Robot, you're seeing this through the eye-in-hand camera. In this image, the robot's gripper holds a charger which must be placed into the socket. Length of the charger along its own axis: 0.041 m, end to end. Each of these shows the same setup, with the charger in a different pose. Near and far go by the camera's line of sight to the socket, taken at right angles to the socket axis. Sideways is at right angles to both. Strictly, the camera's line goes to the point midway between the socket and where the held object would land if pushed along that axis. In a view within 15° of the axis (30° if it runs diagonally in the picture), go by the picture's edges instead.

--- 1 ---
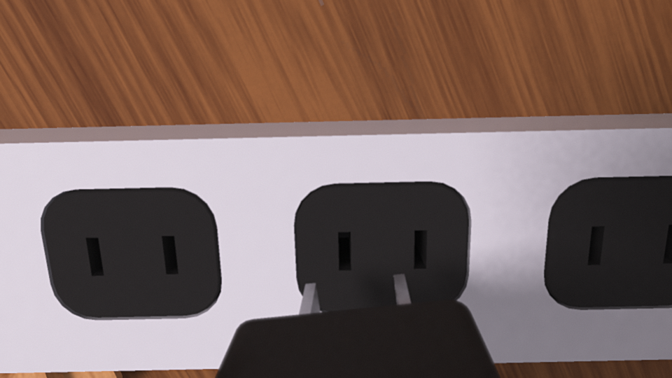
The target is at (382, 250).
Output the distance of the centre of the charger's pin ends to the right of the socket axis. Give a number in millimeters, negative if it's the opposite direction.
-5.1
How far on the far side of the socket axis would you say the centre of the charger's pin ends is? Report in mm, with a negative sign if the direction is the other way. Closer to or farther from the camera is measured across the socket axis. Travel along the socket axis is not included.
1.7
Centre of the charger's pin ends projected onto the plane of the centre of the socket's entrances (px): (354, 264)
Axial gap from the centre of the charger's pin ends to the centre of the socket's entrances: 12.2 mm

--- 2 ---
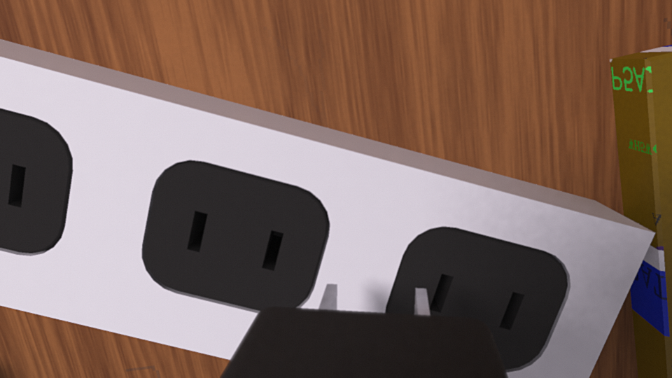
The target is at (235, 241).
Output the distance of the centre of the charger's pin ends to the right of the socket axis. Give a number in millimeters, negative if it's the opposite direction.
23.0
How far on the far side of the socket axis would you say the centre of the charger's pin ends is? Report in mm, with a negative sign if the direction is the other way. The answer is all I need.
1.8
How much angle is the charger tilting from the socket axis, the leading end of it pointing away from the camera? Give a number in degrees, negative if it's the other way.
1
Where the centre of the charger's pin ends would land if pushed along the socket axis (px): (370, 272)
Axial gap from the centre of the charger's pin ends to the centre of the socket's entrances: 11.4 mm

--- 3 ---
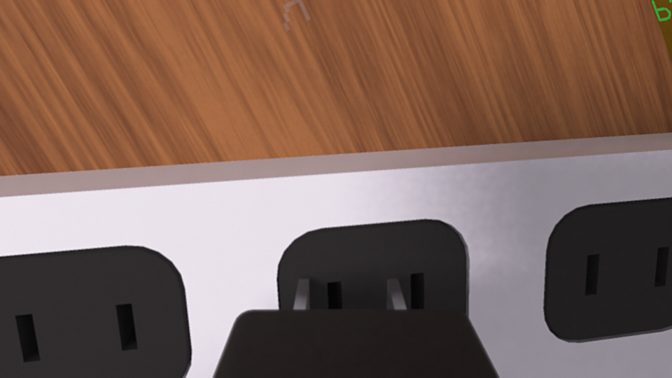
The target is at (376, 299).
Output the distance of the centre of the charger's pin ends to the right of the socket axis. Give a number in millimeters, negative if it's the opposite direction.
-3.7
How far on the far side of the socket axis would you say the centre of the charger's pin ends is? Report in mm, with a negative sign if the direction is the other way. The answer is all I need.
-3.1
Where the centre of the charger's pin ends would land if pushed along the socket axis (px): (346, 294)
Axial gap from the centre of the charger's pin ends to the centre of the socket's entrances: 1.4 mm

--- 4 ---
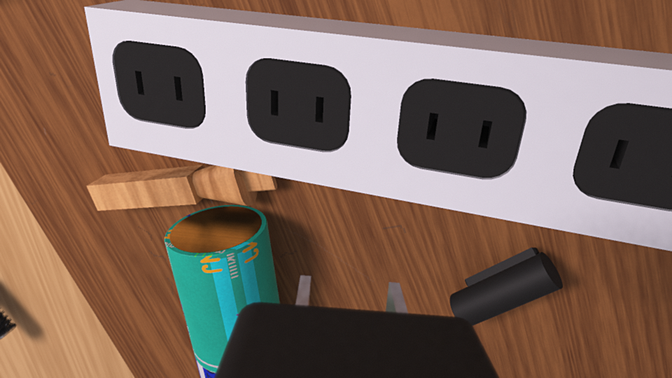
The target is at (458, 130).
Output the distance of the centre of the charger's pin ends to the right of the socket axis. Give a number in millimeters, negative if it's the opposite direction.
-8.3
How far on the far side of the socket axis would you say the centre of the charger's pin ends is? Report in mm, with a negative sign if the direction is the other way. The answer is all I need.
6.9
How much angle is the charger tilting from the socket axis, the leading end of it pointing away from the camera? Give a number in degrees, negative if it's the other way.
17
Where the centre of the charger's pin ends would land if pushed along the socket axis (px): (417, 144)
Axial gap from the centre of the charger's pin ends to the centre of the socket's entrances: 62.5 mm
